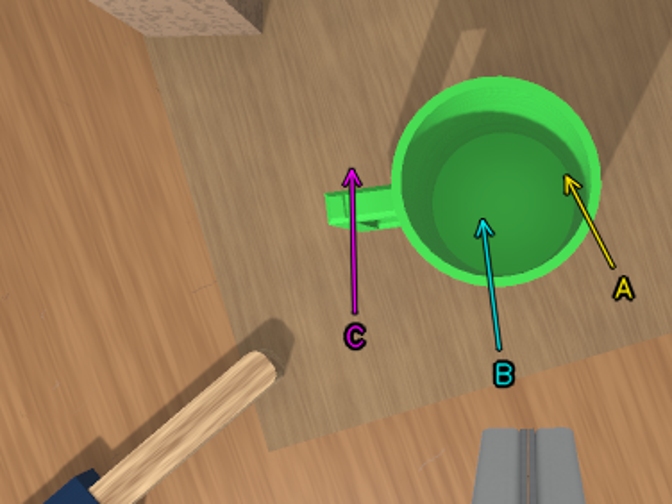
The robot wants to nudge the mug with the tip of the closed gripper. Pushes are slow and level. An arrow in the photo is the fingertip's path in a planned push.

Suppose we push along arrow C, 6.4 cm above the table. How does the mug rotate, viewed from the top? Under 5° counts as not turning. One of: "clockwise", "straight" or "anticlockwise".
clockwise
